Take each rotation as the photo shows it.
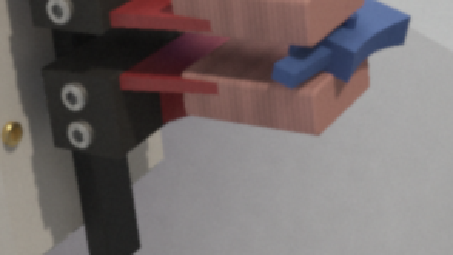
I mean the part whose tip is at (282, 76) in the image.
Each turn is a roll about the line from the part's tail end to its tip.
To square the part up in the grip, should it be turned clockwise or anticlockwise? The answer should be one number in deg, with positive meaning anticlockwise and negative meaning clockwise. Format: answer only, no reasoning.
17.0
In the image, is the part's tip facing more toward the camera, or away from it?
toward
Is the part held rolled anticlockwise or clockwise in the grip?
clockwise
